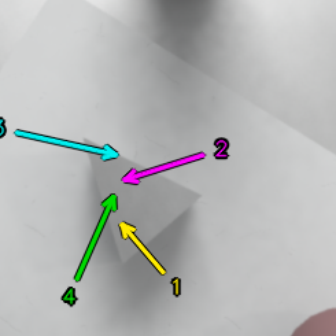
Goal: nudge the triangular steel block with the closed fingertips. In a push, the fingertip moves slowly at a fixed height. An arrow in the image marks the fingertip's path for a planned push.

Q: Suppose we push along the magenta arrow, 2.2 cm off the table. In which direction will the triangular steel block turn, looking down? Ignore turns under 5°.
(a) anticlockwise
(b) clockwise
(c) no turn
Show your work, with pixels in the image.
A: The push goes from (202, 155) to (125, 179).
In the image, it goes mostly left.
The center of mass is at (135, 201).
The push's line passes above the center of mass.
Pushing left, above the center of mass, turns it counterclockwise.
Answer: a
